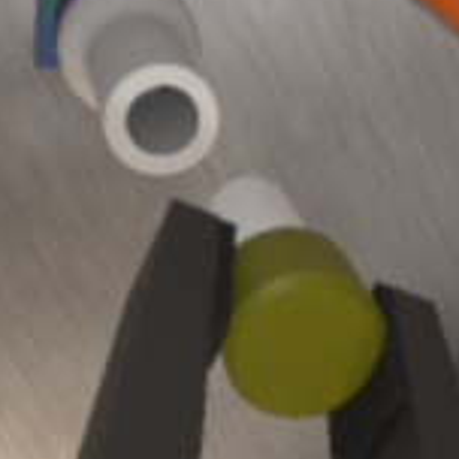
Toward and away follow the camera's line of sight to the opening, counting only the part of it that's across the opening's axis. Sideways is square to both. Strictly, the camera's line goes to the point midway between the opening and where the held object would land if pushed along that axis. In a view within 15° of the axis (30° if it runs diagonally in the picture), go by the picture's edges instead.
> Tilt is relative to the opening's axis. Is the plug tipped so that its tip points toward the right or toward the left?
Its tip points toward the right.

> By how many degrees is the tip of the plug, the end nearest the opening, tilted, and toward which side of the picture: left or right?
2° to the right

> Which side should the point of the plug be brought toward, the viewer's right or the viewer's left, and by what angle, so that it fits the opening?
The viewer's left, 2°

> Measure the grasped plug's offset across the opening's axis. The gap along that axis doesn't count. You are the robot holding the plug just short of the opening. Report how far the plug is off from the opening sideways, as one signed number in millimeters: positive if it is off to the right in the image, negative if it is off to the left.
+4.7 mm

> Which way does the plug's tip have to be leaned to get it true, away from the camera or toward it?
Toward

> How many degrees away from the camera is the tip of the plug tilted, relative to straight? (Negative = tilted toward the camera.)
2°
